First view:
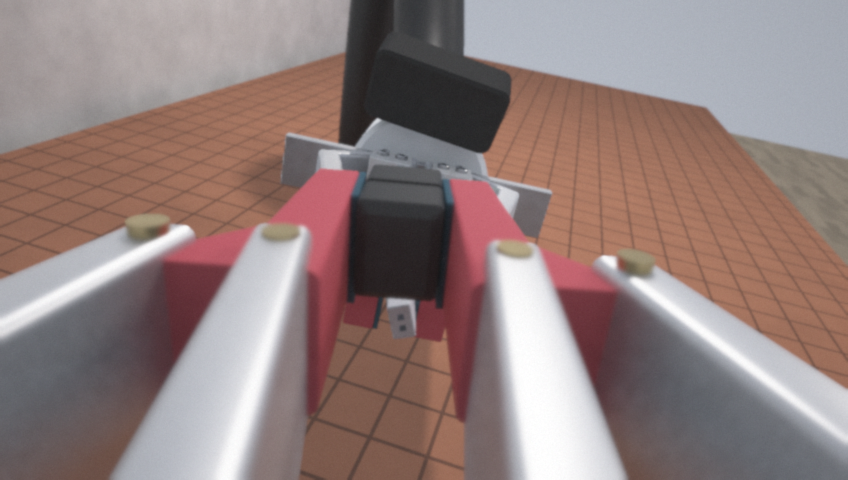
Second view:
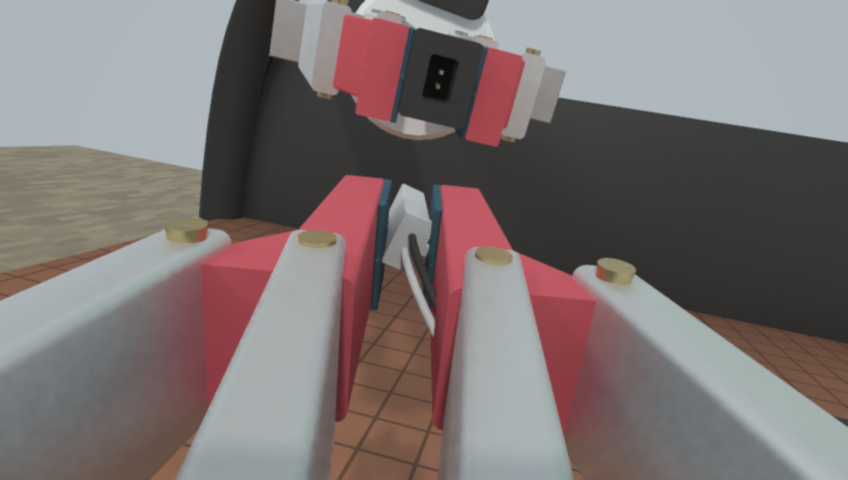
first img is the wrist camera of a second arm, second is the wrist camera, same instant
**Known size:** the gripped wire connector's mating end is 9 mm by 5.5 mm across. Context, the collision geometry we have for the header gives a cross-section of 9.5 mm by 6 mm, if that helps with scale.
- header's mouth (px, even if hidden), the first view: [404, 208]
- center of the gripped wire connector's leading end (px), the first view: [401, 322]
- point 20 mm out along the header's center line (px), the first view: [407, 183]
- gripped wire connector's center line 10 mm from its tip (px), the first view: [402, 301]
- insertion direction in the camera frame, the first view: [0.01, 0.37, -0.93]
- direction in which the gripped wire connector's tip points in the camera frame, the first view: [0.05, 0.40, -0.92]
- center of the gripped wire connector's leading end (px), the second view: [405, 205]
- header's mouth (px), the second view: [440, 80]
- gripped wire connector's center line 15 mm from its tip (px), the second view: [406, 226]
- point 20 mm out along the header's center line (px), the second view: [444, 87]
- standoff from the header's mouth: 0.4 mm
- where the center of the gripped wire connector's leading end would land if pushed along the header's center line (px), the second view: [405, 205]
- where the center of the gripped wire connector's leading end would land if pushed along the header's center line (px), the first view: [401, 323]
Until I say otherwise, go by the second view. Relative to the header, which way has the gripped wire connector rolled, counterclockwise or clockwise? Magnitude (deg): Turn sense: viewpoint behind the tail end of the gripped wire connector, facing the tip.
14° clockwise
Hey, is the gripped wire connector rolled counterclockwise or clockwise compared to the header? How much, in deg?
14° clockwise
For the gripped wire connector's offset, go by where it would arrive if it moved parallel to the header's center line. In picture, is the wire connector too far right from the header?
No
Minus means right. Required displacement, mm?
-7.9 mm
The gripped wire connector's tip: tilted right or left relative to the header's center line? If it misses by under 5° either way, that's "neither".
neither
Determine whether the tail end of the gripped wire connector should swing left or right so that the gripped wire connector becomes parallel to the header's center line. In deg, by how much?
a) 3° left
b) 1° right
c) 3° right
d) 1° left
a
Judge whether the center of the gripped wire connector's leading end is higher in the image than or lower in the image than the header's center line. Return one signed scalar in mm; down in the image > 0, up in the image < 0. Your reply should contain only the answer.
27.2
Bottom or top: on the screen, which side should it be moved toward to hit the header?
top
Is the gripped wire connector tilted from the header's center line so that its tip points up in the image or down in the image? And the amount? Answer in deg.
1° down
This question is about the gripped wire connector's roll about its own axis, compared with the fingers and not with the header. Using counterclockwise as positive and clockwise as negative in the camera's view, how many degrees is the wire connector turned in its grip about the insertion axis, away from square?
-21°
